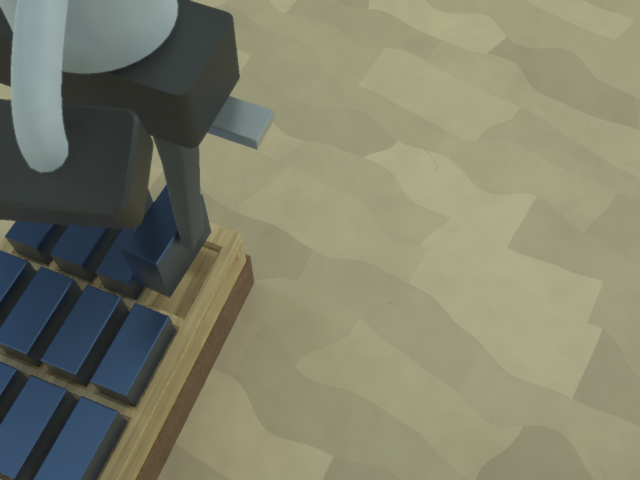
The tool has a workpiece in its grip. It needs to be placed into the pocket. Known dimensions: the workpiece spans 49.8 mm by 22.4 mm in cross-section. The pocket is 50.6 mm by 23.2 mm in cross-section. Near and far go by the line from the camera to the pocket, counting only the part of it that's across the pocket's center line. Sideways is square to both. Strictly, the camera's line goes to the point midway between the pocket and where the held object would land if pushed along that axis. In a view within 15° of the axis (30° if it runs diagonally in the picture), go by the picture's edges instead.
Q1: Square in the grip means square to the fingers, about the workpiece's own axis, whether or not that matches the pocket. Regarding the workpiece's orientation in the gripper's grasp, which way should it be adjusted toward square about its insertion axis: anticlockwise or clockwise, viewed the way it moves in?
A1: Anticlockwise
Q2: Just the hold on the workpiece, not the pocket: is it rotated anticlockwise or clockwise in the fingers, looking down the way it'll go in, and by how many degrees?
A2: Clockwise, 3°
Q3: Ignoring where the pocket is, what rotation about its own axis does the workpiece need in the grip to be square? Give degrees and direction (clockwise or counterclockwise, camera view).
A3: 3° counterclockwise
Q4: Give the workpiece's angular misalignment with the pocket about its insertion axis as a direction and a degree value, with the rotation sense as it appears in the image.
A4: clockwise 3 deg
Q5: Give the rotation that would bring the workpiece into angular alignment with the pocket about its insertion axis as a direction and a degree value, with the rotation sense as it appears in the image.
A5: anticlockwise 3 deg
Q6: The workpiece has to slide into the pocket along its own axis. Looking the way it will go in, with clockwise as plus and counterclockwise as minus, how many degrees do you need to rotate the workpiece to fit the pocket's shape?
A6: -3°
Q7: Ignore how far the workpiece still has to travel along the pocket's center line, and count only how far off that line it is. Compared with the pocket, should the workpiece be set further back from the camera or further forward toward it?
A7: Further forward
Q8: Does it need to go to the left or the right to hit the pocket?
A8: right
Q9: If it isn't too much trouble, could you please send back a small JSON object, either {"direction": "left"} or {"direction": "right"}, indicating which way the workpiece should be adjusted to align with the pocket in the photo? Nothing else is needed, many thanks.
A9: {"direction": "right"}
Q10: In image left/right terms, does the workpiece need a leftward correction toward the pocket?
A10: No
